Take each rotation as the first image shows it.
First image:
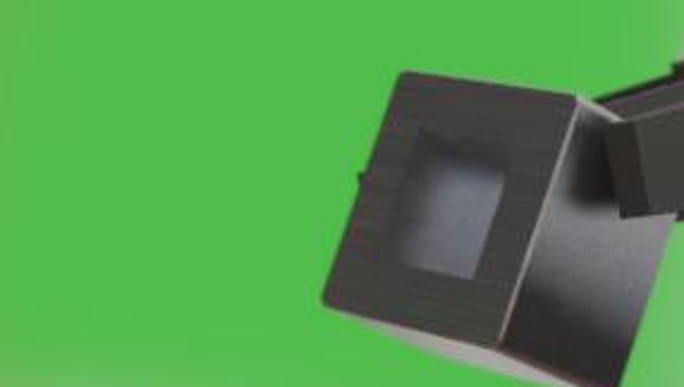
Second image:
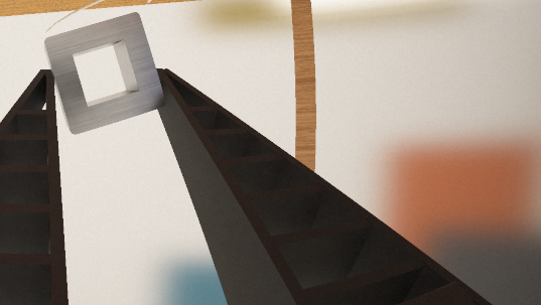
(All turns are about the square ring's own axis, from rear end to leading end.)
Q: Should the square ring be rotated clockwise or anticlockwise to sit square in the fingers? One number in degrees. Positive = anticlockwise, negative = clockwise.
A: 16
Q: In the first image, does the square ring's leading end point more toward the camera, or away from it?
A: Toward
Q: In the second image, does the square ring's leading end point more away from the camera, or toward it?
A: Away
